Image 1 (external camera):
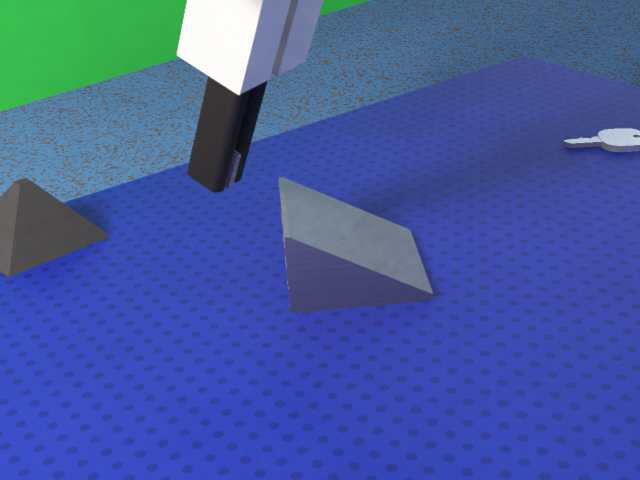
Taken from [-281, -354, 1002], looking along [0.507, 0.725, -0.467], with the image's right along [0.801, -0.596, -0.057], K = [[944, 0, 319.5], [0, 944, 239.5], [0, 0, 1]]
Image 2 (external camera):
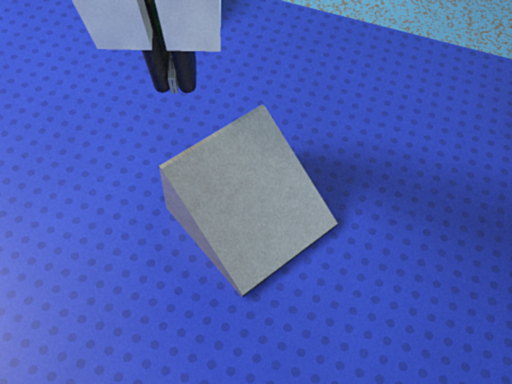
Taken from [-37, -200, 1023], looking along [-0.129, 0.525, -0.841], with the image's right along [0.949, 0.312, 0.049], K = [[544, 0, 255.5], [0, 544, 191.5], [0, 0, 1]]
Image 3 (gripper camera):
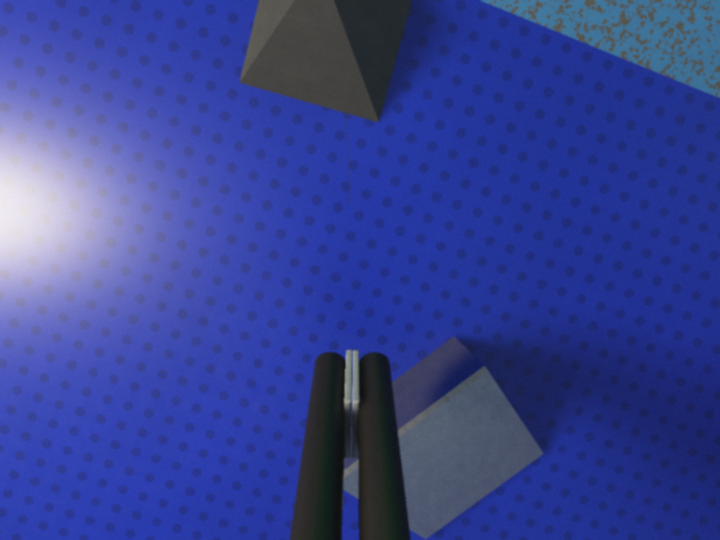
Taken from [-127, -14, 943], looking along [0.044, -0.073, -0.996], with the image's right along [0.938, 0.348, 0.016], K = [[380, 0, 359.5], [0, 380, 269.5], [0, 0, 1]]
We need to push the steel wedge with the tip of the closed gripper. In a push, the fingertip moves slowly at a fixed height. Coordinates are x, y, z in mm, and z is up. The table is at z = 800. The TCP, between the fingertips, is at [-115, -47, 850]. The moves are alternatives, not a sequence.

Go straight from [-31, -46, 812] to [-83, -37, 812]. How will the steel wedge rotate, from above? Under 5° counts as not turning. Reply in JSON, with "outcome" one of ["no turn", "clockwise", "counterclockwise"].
{"outcome": "counterclockwise"}

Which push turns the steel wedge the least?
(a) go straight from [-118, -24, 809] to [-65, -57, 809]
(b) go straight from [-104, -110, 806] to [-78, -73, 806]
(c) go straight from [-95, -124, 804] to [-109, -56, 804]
(b)

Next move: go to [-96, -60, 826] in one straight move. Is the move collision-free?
No

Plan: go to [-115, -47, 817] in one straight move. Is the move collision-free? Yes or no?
Yes

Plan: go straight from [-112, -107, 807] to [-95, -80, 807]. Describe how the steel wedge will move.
It slides, and turns clockwise by about 15° (seen from above).
